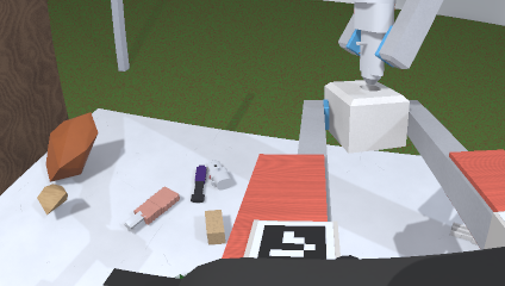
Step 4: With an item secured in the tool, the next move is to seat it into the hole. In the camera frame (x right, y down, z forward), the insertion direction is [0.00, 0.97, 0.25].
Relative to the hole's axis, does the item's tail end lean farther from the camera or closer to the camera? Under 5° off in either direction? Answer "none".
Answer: none

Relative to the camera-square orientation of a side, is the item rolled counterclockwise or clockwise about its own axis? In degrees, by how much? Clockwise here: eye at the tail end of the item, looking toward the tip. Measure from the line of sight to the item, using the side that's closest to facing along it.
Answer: 32° counterclockwise

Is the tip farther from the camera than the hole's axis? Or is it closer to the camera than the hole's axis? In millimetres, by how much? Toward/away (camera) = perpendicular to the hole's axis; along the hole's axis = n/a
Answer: Unclear from this view: somewhere between 7 mm closer and 3 mm farther. I'd look again from closer, or from another side.

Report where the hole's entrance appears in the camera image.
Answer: (370, 87)

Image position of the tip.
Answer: (370, 83)

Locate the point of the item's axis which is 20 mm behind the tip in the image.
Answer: (372, 39)

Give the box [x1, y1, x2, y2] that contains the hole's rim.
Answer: [359, 84, 381, 91]

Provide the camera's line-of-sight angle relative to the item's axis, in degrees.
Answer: 77

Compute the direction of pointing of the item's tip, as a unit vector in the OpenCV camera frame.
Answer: [-0.01, 0.97, 0.24]

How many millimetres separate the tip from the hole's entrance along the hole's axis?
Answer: 2 mm

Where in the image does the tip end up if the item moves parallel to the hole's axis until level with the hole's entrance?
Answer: (370, 87)

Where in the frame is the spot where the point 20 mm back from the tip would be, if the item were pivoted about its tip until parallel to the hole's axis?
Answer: (372, 39)

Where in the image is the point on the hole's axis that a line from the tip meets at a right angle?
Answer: (370, 83)
